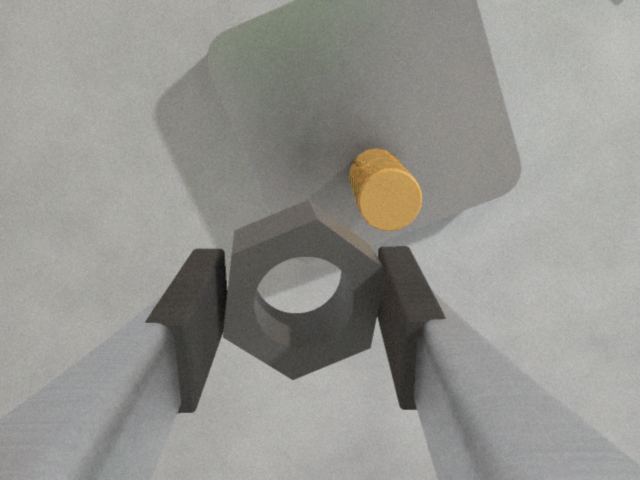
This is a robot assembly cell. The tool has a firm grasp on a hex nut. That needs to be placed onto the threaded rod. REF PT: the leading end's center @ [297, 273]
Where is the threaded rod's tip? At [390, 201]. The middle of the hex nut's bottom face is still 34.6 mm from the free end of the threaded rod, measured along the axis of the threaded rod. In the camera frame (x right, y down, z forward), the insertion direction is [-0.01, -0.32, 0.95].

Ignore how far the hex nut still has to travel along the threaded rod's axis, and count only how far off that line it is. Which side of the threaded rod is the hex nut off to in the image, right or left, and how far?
Left, 27.9 mm

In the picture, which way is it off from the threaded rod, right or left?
left

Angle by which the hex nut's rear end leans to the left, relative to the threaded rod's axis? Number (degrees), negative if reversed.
-6

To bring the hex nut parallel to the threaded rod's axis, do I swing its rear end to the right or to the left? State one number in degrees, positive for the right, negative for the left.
-6

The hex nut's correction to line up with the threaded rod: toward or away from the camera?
Toward

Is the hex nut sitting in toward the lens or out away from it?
out

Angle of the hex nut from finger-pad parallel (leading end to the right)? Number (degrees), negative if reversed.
-6
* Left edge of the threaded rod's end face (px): [360, 207]
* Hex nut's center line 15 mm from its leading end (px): [303, 299]
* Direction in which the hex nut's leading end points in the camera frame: [-0.12, -0.31, 0.94]
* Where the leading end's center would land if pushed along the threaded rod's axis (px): [301, 230]
